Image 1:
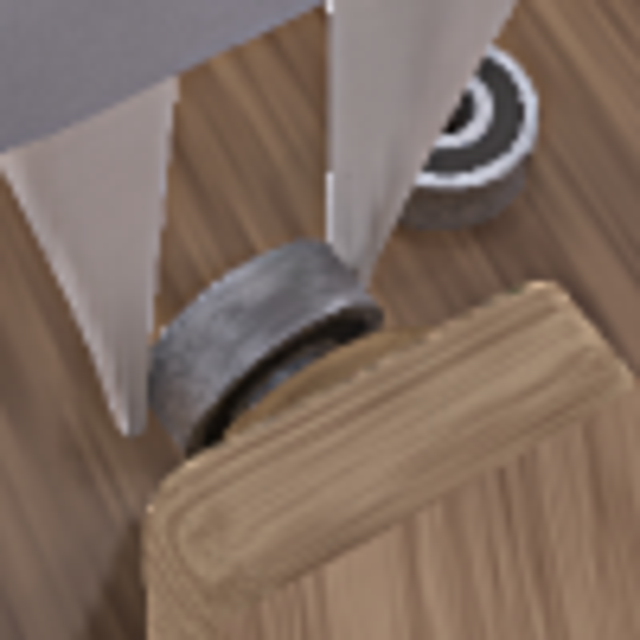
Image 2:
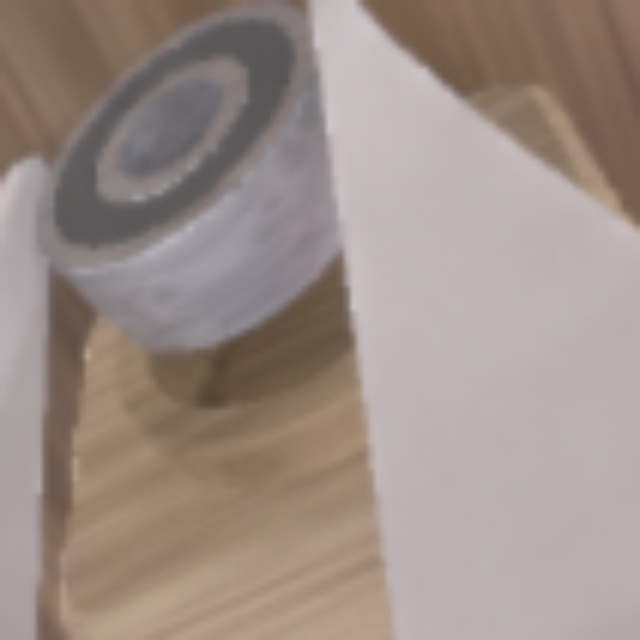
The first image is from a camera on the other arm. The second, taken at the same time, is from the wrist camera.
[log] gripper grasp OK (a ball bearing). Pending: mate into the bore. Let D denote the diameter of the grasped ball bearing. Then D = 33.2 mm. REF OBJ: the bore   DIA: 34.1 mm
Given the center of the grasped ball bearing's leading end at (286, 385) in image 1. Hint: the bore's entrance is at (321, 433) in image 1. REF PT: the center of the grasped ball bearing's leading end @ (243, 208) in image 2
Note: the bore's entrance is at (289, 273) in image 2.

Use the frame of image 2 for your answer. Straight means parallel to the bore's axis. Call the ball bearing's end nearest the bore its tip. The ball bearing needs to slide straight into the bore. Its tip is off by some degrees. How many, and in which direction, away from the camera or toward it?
4 degrees, away from the camera.
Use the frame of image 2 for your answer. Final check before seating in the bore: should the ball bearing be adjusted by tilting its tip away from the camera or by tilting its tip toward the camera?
It should be adjusted by tilting its tip 4° toward the camera.
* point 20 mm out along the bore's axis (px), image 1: (242, 324)
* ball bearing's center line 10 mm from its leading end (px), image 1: (243, 330)
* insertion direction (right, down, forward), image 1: [0.54, 0.72, -0.43]
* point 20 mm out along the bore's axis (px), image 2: (180, 121)
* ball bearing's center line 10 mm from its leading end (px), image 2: (180, 140)
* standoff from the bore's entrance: 0.9 cm
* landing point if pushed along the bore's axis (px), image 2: (289, 272)
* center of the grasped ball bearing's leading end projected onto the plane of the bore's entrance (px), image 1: (321, 433)
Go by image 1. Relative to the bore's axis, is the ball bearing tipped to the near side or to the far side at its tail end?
near side
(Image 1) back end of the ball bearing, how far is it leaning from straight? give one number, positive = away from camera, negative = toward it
-7°
